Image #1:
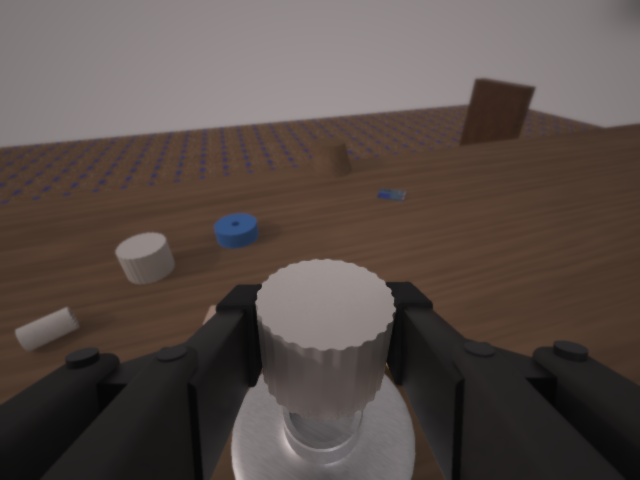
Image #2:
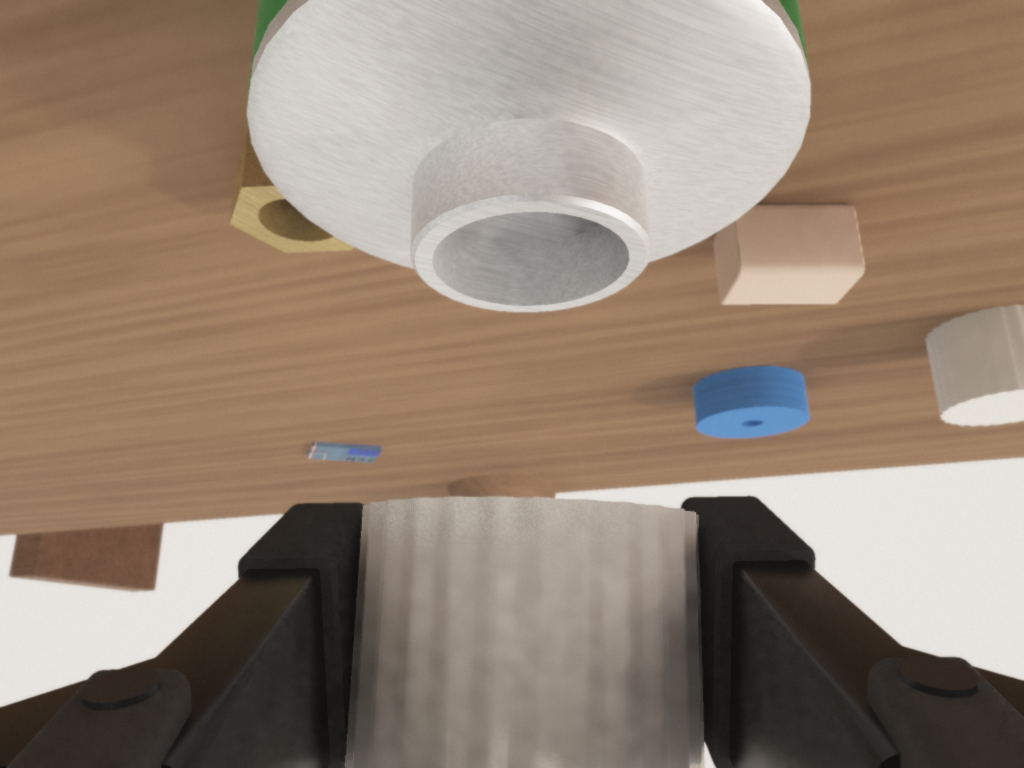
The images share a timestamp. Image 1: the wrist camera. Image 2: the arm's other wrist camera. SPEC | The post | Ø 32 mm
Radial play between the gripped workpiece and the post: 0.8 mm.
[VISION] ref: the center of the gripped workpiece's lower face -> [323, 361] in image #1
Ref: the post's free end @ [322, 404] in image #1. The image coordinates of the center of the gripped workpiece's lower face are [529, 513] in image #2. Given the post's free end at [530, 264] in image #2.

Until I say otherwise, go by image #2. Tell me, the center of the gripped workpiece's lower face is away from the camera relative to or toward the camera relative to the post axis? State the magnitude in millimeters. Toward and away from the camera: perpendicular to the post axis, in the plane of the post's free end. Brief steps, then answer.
Image #2: leading end at [529, 513], post at [530, 264]
Image #1: leading end at [323, 361], post at [322, 404]
Let g be the gap along the axis, d the offset away from image #2's camera, and s the offset to the right in image #2
s ≈ -0.8 mm
In image #2 it looks 28.3 mm out along the axis: 0.88 g + 0.47 d = 28.3
In image #1 it looks 12.0 mm out along the axis: 0.45 g + 0.89 d + 0.01 s = 12.0
Solving: g = 34.2 mm, d = -3.8 mm
Answer: Toward, 3.8 mm

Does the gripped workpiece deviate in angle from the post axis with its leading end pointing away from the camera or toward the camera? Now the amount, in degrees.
Toward, 6°

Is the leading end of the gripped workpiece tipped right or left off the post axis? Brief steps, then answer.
Leading end at [529, 513]
20 mm back along its center line: [525, 698]
If it were straight, that would be at [533, 699]
The difference has a component of 7.9 px left
At about 9.27 px/mm, that's 7.9 / 9.27 = 0.9 mm
Its rear end leans asin(0.9 / 20) = 3° that way, so its leading end points right
Answer: Right

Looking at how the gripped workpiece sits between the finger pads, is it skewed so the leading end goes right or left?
Right
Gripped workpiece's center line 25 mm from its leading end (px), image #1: [325, 299]
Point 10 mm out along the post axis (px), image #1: [321, 390]
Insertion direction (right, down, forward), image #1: [0.02, 0.82, 0.57]
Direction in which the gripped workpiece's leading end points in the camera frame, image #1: [-0.02, 0.88, 0.48]
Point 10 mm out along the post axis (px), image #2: [532, 333]
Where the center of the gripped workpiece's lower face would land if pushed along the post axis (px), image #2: [524, 249]
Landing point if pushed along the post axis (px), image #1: [324, 415]
